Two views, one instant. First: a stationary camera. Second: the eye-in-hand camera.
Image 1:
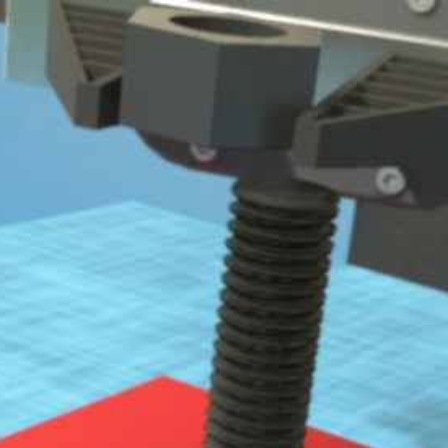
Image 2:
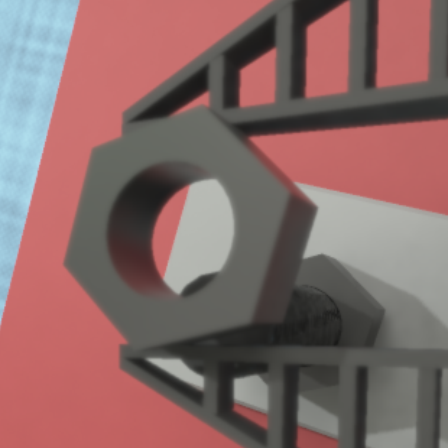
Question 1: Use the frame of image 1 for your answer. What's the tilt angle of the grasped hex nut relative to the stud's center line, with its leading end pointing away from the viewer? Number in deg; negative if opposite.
1
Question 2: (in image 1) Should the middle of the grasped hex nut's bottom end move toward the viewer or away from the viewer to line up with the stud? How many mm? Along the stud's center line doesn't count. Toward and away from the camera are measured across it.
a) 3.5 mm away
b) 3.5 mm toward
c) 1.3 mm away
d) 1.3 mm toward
b
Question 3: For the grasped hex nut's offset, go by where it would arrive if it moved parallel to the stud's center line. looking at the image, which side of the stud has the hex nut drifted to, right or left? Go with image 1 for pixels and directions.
left
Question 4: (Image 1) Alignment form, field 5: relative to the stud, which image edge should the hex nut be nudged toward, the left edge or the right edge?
Right edge
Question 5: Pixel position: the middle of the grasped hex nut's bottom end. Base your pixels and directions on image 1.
[216, 126]
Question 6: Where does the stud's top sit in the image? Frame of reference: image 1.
[286, 188]
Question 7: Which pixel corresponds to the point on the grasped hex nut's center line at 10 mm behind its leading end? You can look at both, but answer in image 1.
[224, 53]
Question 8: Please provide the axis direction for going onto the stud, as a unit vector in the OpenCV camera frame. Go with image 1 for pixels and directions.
[-0.11, 0.90, 0.42]
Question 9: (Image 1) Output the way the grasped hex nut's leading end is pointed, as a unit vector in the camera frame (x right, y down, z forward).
[-0.11, 0.89, 0.44]
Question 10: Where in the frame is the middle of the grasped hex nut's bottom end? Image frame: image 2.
[208, 241]
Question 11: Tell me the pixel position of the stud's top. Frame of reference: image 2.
[218, 326]
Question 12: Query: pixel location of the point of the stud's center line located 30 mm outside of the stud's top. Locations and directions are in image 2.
[129, 326]
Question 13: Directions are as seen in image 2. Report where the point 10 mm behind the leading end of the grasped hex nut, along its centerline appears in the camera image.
[179, 234]
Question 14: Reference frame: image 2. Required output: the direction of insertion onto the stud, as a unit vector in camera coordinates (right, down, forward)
[0.47, -0.05, 0.88]
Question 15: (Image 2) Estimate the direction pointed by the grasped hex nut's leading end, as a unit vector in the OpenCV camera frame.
[0.49, -0.05, 0.87]
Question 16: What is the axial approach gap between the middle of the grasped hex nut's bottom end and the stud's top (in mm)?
6.6 mm
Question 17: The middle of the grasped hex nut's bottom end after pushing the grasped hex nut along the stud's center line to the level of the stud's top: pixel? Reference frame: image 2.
[224, 246]
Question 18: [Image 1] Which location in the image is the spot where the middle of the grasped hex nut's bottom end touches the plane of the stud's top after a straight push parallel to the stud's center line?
[211, 173]
